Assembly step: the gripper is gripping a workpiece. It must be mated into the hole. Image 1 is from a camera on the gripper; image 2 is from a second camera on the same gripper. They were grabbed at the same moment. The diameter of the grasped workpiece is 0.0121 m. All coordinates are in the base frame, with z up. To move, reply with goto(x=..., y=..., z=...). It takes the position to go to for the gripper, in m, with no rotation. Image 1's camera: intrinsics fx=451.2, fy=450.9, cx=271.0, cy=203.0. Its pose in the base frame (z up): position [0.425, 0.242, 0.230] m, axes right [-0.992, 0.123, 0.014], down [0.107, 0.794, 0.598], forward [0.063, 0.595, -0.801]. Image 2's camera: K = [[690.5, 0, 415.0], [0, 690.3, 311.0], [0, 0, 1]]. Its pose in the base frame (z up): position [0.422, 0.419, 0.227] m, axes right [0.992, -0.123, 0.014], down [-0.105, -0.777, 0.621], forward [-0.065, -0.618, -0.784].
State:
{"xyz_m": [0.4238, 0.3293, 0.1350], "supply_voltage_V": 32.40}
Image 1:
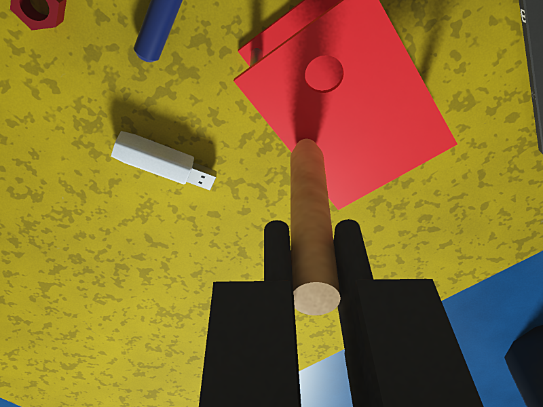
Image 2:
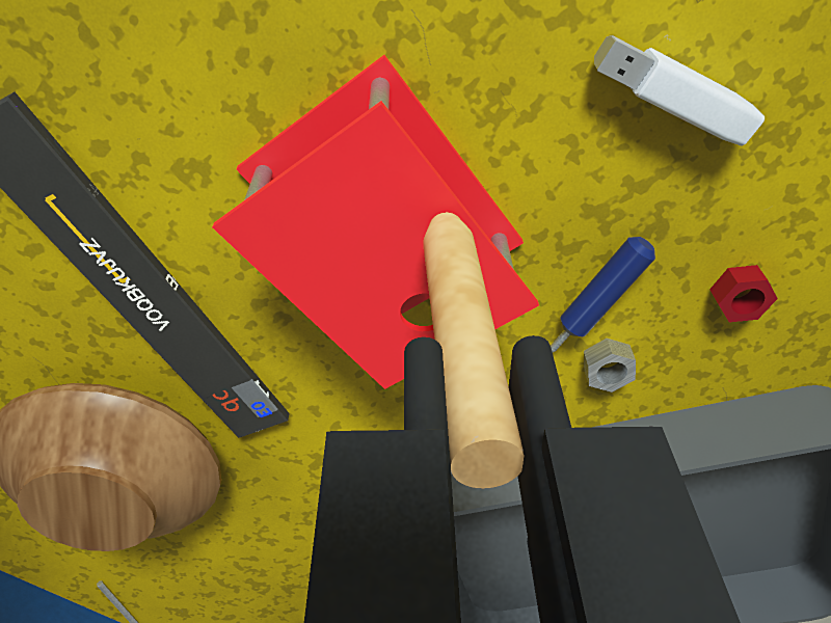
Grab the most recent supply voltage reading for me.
32.40 V

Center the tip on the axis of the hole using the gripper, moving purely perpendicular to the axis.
goto(x=0.4154, y=0.3021, z=0.1350)

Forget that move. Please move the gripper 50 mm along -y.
goto(x=0.4238, y=0.2793, z=0.1350)
